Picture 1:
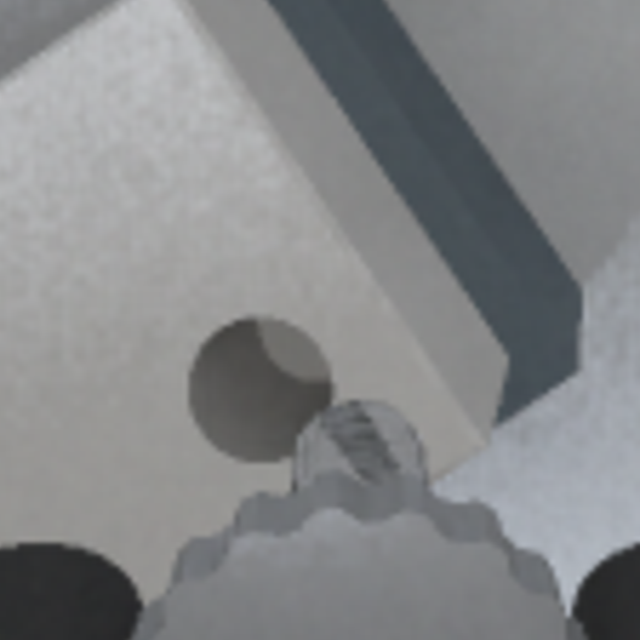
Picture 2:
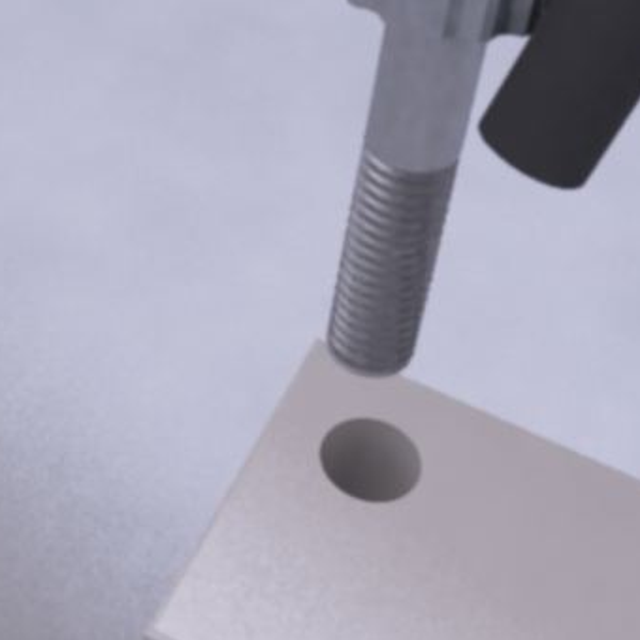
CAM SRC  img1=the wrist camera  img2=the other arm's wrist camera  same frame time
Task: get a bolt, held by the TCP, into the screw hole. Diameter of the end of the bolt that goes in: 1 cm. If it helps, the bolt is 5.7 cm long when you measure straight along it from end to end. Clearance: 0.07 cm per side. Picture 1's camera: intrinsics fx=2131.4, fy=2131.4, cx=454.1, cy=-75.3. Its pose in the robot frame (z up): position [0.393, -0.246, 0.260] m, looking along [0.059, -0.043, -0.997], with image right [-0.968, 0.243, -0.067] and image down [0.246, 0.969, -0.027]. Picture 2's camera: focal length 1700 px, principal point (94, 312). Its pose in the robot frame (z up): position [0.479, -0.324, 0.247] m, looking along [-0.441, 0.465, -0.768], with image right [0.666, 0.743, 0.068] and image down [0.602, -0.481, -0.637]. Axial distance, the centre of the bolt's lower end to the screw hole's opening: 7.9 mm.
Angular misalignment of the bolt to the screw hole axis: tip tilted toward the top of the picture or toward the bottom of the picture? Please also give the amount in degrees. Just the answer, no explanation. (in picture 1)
1° up
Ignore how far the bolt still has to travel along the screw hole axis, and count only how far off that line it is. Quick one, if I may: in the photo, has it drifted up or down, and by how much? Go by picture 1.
Down, 4 mm
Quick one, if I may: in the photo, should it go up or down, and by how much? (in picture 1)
Up, 4 mm
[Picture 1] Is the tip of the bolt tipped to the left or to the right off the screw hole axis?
Left
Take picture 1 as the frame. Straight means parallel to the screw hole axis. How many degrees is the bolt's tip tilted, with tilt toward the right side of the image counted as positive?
-6°
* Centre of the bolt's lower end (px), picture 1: (360, 463)
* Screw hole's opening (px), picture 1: (260, 390)
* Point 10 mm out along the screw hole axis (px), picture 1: (238, 416)
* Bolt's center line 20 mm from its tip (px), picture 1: (359, 540)
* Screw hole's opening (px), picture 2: (370, 459)
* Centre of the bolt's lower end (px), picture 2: (369, 348)
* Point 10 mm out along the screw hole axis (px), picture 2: (388, 405)
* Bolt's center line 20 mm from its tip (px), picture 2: (398, 211)
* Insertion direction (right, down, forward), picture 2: [-0.07, 0.64, 0.77]
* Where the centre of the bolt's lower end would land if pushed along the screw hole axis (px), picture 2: (355, 391)
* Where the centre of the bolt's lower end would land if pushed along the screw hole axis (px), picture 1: (371, 440)
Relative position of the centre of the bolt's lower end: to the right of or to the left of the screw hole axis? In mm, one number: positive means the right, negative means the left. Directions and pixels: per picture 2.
-4
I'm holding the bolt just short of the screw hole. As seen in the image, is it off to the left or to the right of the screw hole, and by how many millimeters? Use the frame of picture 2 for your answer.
To the left, 4 mm
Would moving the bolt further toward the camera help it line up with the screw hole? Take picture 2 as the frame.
Yes
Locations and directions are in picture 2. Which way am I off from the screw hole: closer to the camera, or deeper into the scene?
Deeper into the scene.
